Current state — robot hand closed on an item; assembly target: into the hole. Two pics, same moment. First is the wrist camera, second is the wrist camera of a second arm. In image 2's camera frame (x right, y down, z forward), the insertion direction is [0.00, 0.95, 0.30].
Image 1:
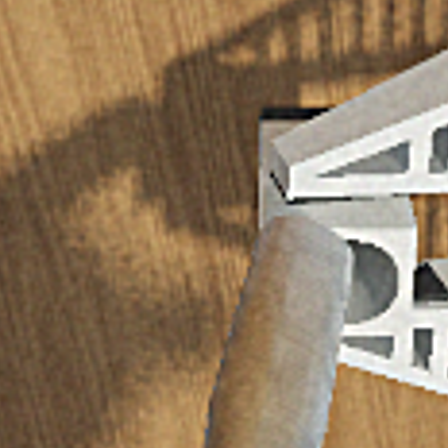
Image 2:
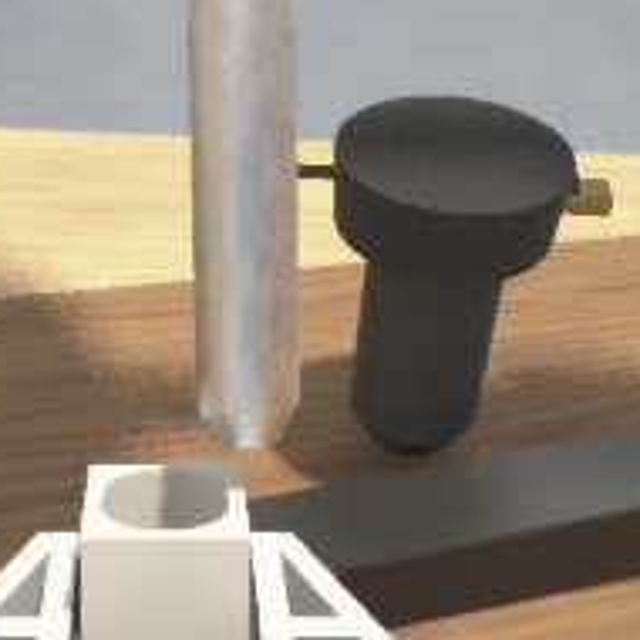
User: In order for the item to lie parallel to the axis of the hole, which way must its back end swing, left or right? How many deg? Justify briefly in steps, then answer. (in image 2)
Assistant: Leading end at (249, 441)
30 mm back along its center line: (243, 144)
If it were straight, that would be at (254, 147)
The difference has a component of 9.7 px left
At about 10.27 px/mm, that's 9.7 / 10.27 = 0.9 mm
Its back end leans asin(0.9 / 30) = 2° that way, so its leading end points right
Final answer: right, 2°
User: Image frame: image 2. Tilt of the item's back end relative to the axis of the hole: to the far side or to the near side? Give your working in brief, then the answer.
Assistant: If it were straight, the item would be seen about 70° from end-on
It's seen about 79° from end-on
Its back end leans 79 - 70 = 9° to the far side, so its leading end points to the near side
Final answer: far side
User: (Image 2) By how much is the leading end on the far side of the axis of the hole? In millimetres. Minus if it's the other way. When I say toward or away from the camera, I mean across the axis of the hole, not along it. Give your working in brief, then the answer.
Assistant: Image 2: leading end at (249, 441), hole at (165, 498)
Image 1: leading end at (307, 238), hole at (339, 282)
Let g be the gap along the axis, d the offset away from image 2's camera, and s the offset to the right in image 2
s ≈ 8.4 mm
In image 2 it looks 5.8 mm out along the axis: 0.92 g + 0.38 d - 0.01 s = 5.8
In image 1 it looks -3.2 mm across the axis (right is positive): -0.98 d + 0.21 s = -3.2
Solving: g = 4.3 mm, d = 5.1 mm
Final answer: 5.1
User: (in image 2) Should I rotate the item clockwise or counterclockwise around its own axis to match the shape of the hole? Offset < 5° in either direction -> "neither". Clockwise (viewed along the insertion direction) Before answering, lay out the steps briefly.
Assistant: Across its leading end, its midline runs from (223, 440) to (274, 443)
Matched to the hole, that would run from (221, 442) to (276, 440)
So it's rolled about 24° clockwise
Final answer: counterclockwise
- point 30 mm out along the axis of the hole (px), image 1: (357, 406)
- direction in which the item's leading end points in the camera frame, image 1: [0.18, -0.52, 0.84]
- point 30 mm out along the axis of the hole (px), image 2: (165, 200)
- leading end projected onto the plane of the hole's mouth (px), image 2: (248, 480)
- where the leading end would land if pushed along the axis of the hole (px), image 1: (305, 223)
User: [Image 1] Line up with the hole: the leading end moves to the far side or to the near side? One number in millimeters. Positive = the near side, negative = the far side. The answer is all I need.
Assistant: -9.3
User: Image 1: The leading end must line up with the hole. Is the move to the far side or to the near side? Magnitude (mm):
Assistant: far side, 9.3 mm
